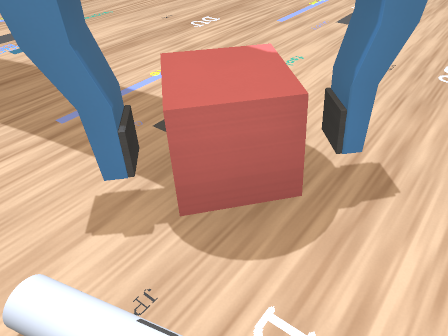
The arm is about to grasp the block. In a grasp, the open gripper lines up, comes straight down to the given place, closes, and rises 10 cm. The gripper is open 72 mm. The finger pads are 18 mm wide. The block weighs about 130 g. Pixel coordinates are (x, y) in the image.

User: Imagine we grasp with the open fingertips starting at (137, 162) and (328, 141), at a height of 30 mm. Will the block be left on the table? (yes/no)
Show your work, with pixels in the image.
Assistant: Way in: clear.
The fingers overlap it by 19 mm from their tips.
Width at the pads: 52 mm
Once gripped, the pads press on it head-on.
Weight: about 130 g
Center of mass: (229, 122), 26 mm horizontally from the middle of where it's gripped
The pads can hold that.
Answer: no
